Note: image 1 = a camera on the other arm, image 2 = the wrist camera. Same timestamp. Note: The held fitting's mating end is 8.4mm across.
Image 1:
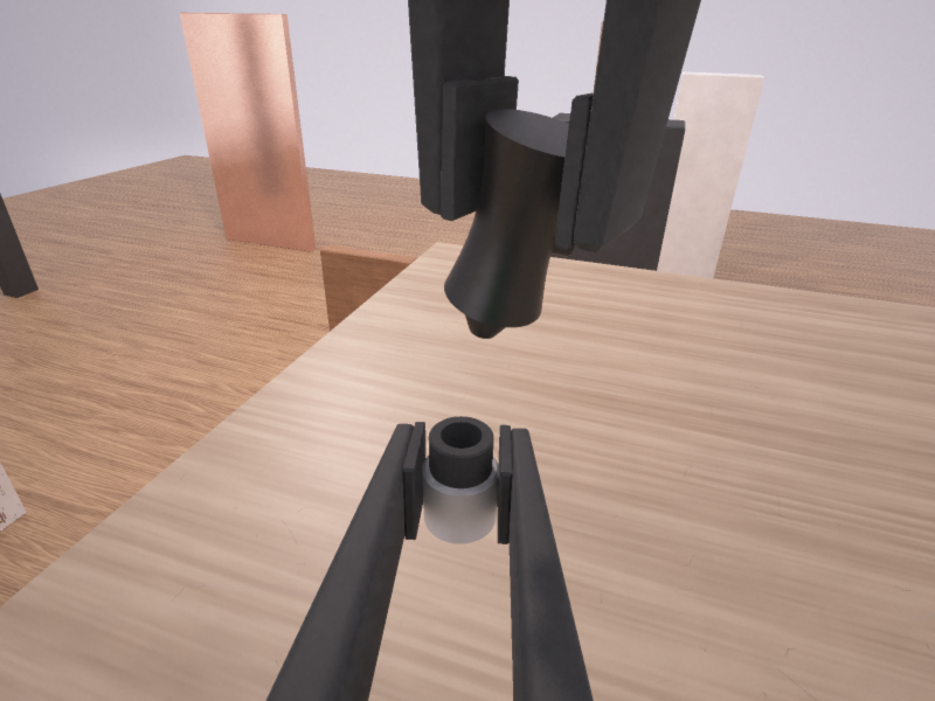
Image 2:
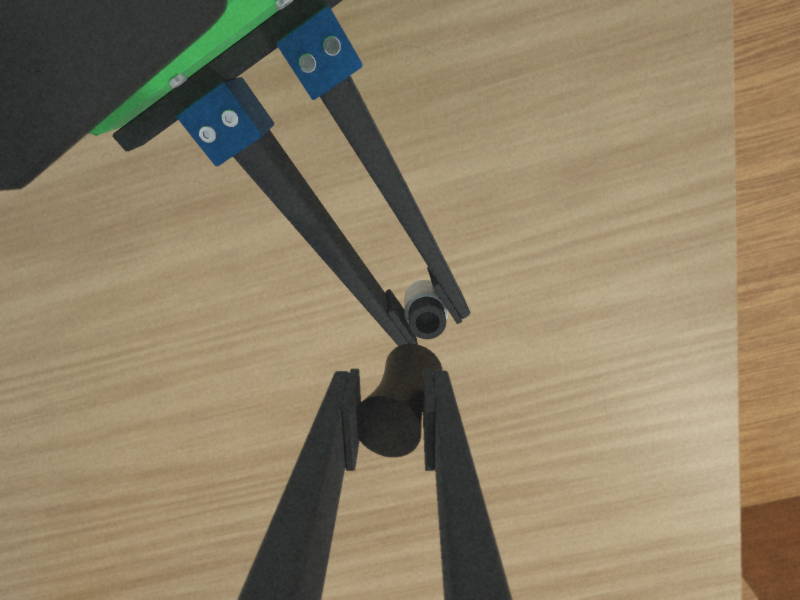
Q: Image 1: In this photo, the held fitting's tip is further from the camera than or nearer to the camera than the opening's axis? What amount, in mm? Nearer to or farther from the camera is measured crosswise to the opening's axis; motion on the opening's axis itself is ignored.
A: nearer, 1.9 mm

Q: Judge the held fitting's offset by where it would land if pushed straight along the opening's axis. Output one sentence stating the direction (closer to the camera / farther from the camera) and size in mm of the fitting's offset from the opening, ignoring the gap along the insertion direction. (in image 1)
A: The fitting is 1.9 mm closer to the camera.

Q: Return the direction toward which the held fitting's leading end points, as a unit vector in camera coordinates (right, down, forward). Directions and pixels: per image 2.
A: [0.26, -0.35, 0.90]

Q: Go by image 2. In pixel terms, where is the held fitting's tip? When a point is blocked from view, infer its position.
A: x=419, y=358

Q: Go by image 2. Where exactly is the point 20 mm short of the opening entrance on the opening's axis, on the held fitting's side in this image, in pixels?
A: x=431, y=348

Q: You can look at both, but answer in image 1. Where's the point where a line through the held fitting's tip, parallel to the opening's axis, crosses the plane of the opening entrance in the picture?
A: x=478, y=441

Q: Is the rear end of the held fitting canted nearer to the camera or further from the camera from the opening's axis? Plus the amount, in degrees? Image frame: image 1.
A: nearer, 9 degrees

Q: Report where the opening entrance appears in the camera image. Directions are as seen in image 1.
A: x=461, y=434

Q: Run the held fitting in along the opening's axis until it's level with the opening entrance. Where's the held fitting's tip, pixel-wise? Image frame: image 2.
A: x=416, y=323

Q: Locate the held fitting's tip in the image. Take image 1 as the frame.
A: x=482, y=330

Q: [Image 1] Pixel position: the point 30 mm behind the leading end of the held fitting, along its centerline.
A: x=532, y=174

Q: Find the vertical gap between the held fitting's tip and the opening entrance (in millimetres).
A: 25.9 mm

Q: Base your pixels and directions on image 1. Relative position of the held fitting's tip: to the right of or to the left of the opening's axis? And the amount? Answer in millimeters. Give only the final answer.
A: right, 3.6 mm

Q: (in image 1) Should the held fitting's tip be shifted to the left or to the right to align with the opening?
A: left

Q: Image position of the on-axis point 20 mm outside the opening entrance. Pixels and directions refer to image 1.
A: x=462, y=352

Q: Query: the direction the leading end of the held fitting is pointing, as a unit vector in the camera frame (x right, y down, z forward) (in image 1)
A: [-0.23, 0.75, 0.61]

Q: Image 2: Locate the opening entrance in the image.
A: x=427, y=322

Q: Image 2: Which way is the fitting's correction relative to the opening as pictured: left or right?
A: Right

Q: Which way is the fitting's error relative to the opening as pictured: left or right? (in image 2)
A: Left
